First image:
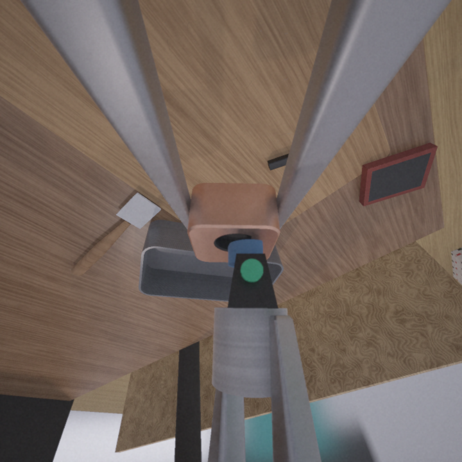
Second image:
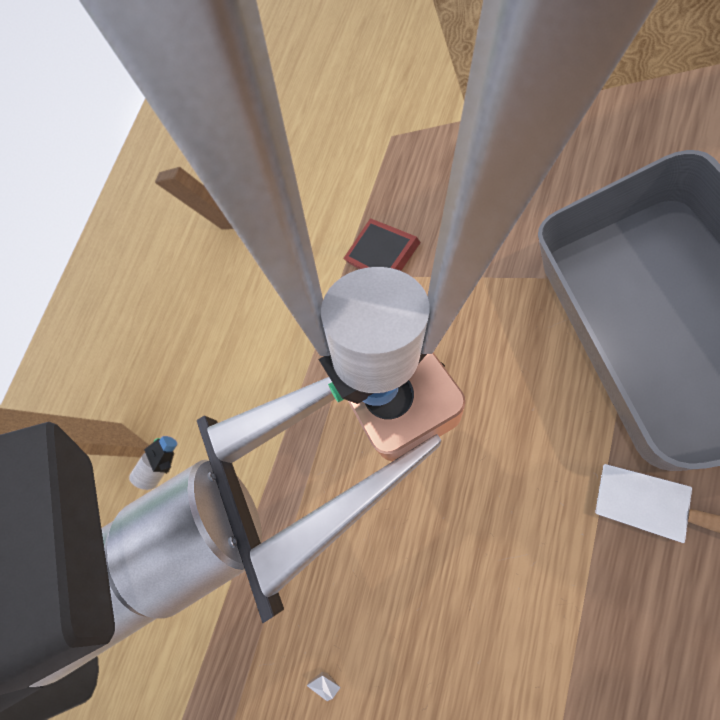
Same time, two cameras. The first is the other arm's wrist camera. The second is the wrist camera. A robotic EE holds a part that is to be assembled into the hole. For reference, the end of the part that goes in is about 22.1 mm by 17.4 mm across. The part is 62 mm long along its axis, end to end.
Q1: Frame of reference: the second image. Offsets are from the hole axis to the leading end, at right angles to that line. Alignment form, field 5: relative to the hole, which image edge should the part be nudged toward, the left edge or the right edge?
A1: Right edge
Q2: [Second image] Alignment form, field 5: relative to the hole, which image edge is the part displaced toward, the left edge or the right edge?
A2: Left edge
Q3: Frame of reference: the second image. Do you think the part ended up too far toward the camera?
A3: No
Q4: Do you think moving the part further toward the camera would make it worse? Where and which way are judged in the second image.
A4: No
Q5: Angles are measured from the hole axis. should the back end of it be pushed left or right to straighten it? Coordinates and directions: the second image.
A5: left
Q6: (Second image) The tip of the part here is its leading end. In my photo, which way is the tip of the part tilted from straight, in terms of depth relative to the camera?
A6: Toward the camera
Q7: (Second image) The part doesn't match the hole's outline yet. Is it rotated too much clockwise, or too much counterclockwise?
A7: It's rotated too much counterclockwise.
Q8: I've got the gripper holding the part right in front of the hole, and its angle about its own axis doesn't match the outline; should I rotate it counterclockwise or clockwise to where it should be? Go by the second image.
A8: Rotate it 3° clockwise.
